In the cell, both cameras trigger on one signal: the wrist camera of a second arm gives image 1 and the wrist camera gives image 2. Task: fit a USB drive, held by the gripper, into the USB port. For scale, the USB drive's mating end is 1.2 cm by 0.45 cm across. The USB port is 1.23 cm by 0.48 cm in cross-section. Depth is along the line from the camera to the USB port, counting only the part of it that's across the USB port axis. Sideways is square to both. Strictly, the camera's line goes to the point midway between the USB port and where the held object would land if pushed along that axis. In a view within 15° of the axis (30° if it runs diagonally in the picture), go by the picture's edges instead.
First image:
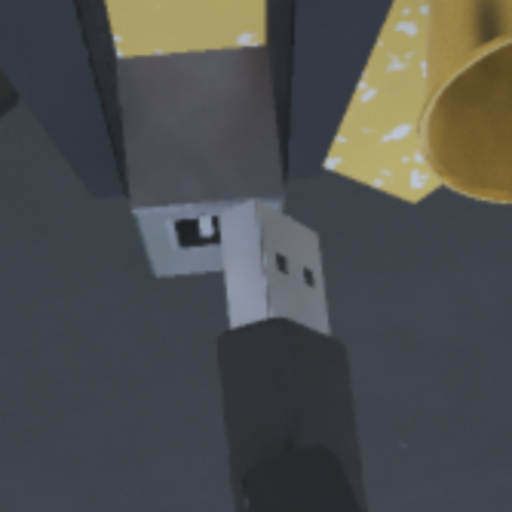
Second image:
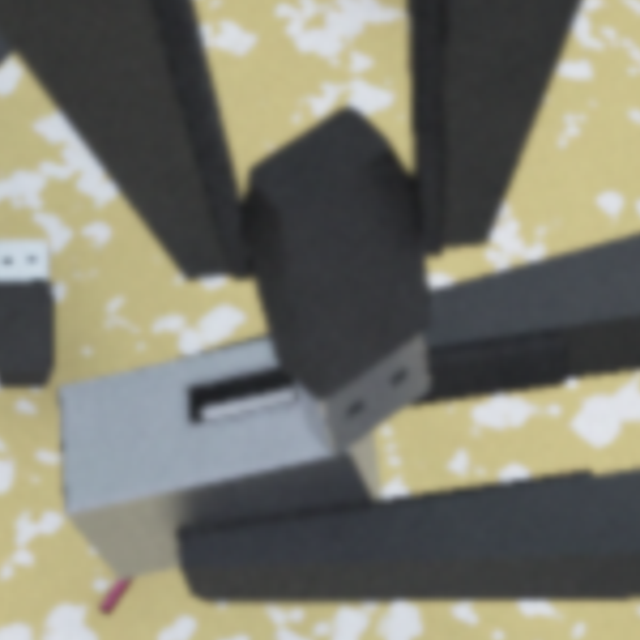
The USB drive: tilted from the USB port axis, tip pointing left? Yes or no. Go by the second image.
Yes

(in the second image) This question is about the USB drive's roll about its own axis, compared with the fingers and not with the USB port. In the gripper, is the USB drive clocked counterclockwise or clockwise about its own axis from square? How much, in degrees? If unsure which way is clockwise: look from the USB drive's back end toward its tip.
Counterclockwise, 31.3°

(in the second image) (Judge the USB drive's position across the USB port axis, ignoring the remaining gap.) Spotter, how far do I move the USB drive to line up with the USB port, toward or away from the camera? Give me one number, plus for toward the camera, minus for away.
-10.7 mm

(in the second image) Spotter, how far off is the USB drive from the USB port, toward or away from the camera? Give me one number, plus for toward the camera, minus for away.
+10.7 mm

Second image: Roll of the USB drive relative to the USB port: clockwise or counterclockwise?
Counterclockwise

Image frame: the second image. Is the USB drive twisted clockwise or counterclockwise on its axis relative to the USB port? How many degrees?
Counterclockwise, 31.4°

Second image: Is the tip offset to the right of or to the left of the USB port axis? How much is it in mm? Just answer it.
Right, 10.1 mm

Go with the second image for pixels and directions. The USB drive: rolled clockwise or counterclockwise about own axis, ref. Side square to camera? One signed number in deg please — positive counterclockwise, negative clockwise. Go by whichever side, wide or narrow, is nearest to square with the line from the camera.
+28.4
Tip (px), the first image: (269, 221)
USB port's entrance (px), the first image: (198, 232)
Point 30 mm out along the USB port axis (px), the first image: (227, 509)
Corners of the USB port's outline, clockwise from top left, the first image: (173, 219), (219, 215), (221, 244), (179, 248)
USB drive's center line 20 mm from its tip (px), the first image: (292, 419)
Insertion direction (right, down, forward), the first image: [-0.11, -0.99, 0.06]
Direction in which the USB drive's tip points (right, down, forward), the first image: [-0.12, -0.97, 0.20]
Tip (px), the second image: (369, 410)
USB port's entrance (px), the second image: (245, 393)
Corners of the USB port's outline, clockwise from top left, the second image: (186, 386), (301, 360), (306, 399), (189, 426)
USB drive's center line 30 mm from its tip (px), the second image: (329, 213)
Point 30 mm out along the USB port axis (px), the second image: (140, 210)
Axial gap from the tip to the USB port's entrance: 2.9 mm
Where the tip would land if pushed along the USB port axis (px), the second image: (376, 425)
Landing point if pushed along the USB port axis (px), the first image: (265, 192)

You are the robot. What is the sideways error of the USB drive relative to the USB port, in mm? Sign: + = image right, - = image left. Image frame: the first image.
+7.4 mm

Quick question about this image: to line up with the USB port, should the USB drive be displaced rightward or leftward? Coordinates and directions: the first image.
It should be displaced leftward.
